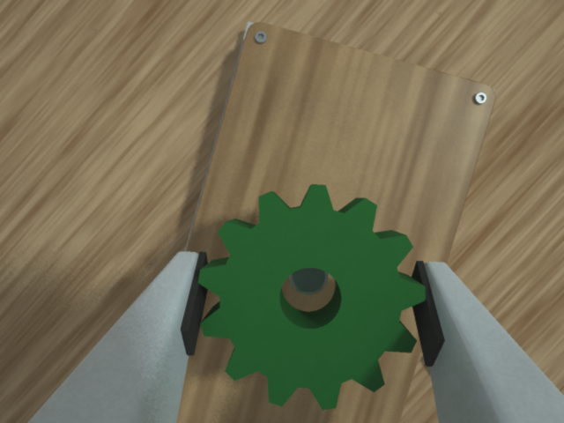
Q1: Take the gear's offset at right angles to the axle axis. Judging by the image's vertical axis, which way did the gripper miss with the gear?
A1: Down
